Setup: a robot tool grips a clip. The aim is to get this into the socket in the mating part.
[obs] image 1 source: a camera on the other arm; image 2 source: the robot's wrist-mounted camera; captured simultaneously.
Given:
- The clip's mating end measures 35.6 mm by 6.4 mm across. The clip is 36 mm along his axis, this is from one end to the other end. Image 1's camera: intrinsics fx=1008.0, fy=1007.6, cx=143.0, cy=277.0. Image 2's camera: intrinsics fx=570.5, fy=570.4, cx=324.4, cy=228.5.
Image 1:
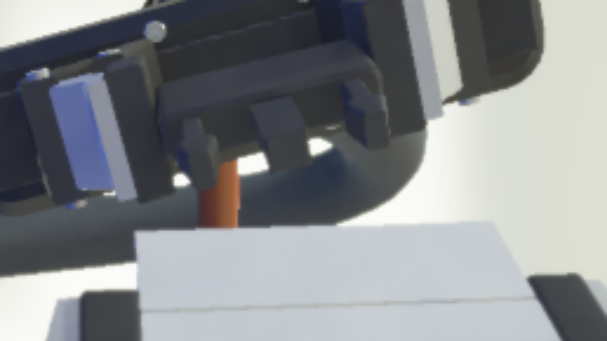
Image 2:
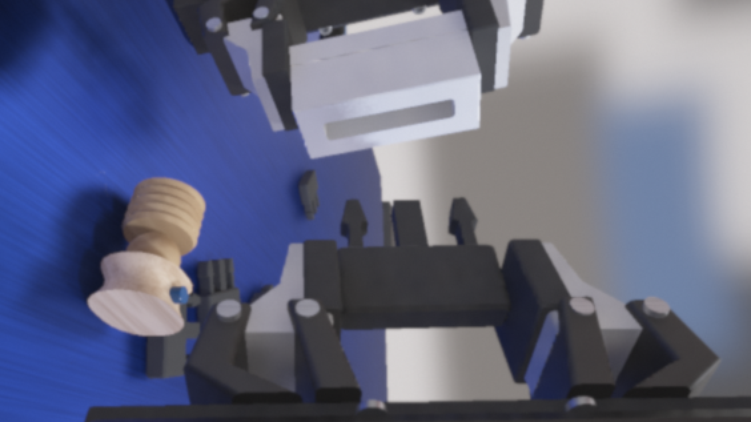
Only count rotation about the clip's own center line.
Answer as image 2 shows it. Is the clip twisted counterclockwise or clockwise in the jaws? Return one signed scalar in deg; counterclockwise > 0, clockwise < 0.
1.5
